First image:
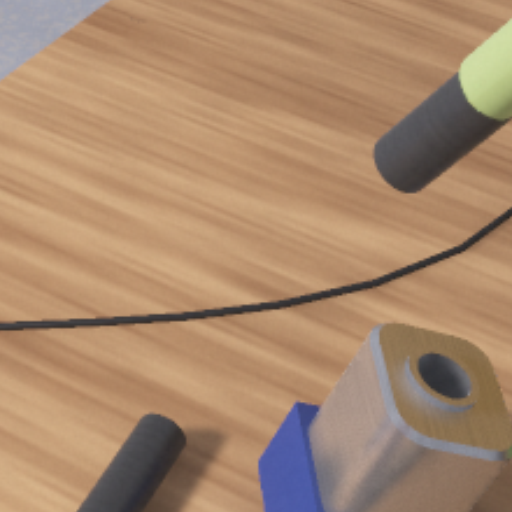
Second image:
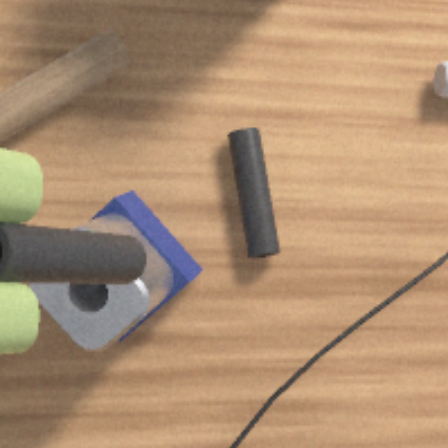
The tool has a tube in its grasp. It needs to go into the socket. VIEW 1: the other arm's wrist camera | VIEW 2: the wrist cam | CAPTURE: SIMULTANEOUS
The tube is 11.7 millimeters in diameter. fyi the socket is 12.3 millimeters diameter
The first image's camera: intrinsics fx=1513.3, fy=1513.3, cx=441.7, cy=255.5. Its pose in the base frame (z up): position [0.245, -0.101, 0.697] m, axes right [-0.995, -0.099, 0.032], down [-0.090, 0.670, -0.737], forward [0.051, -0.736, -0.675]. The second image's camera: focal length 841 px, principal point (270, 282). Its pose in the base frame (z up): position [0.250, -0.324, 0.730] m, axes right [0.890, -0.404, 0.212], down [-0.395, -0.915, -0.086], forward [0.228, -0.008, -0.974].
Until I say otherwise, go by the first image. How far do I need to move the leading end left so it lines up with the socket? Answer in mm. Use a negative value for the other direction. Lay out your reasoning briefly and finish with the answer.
Leading end at (401, 163), socket at (444, 375)
Gap along the axis ≈ 43.7 mm
Pushed straight in, it lands at (296, 333)
Its miss has a component of 146.6 px left
Scale that way ≈ 5.11 px/mm
Offset = 146.6 / 5.11 = 28.7 mm
Final answer: -28.7
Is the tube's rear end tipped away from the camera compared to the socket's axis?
no
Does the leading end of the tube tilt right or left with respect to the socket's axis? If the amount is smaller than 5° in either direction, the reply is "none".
left
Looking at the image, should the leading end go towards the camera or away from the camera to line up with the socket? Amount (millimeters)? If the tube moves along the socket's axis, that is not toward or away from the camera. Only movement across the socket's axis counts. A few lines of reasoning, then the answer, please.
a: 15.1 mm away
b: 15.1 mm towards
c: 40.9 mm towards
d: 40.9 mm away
The first image: leading end at (401, 163), socket at (444, 375)
The second image: leading end at (125, 259), socket at (88, 292)
Let g be the gap along the axis, d the offset away from the first image's camera, and s the offset to the right in the first image
s ≈ -28.7 mm
In the first image it looks 26.0 mm out along the axis: 0.82 g + 0.58 d + 0.03 s = 26.0
In the second image it looks -1.7 mm across the axis (down is positive): 0.91 d - 0.42 s = -1.7
Solving: g = 43.4 mm, d = -15.1 mm
Final answer: a
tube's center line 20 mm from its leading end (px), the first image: (468, 108)
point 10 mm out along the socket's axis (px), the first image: (468, 341)
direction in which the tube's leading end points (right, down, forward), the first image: [-0.58, 0.41, 0.70]
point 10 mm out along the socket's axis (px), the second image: (76, 301)
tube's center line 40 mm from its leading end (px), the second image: (7, 252)
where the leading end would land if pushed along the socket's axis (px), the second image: (172, 230)
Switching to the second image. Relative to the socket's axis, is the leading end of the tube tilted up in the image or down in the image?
down
